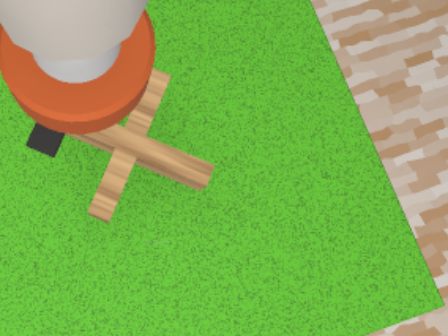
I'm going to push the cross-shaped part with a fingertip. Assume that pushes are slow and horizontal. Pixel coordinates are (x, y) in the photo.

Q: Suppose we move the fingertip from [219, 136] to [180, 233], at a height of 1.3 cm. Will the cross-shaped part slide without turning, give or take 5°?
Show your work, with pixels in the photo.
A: In the photo, it goes mostly down.
The center of mass is at [129, 145].
The push's line passes right of the center of mass.
Pushing down, right of the center of mass, turns it clockwise.
Answer: No.
